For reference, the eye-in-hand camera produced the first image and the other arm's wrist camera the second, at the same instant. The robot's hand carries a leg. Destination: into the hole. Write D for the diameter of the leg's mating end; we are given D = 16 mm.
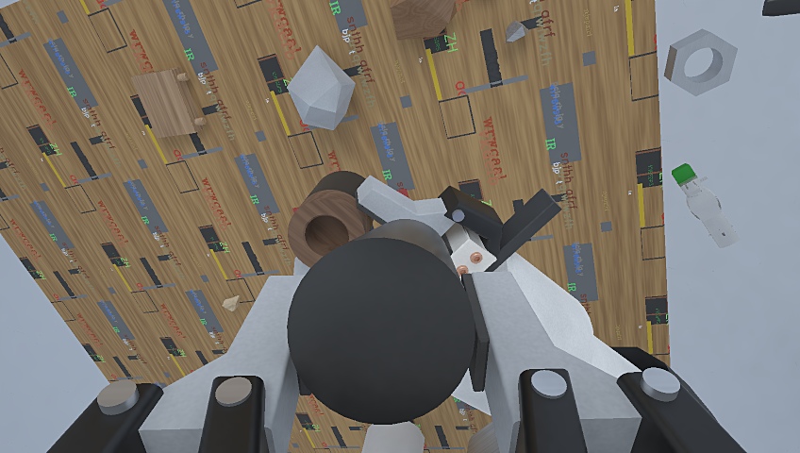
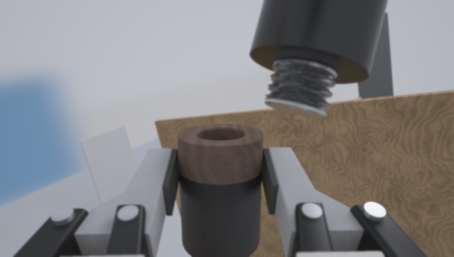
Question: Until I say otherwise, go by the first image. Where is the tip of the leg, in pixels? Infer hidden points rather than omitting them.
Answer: (406, 259)

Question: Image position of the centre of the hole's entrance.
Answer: (326, 237)

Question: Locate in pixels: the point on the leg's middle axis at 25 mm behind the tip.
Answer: (403, 268)

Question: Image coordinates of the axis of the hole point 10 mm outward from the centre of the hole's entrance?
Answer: (320, 248)

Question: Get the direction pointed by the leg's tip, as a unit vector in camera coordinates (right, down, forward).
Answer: [0.05, -0.04, 1.00]

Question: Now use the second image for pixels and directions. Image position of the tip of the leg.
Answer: (294, 111)

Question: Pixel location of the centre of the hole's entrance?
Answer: (220, 133)

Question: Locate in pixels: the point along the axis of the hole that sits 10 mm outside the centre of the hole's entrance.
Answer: (220, 104)

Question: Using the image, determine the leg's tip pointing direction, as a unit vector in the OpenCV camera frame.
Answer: [-0.25, 0.97, 0.01]

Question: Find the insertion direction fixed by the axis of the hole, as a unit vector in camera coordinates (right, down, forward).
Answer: [0.00, 0.97, 0.24]

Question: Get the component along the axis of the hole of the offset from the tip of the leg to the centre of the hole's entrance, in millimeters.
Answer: 12.0

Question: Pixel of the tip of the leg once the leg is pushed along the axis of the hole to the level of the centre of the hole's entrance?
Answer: (291, 157)

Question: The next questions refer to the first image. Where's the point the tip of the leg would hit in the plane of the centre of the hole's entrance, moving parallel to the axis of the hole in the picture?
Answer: (408, 245)

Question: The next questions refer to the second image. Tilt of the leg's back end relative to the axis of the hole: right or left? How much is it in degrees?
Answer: 13° right

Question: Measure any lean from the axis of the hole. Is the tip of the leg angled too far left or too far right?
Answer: Too far left

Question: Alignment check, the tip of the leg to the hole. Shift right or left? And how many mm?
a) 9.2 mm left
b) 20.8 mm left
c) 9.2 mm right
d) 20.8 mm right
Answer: b

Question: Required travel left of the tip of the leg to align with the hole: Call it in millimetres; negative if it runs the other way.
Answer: 20.8

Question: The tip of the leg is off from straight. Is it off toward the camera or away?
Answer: toward

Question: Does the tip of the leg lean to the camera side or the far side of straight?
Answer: It leans to the camera side, by 14°.

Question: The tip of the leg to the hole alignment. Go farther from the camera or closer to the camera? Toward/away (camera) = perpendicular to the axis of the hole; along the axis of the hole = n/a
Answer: Farther

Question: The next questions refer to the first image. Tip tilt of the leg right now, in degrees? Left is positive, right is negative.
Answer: -5°

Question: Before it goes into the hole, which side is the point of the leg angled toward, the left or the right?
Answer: It's angled toward the right.
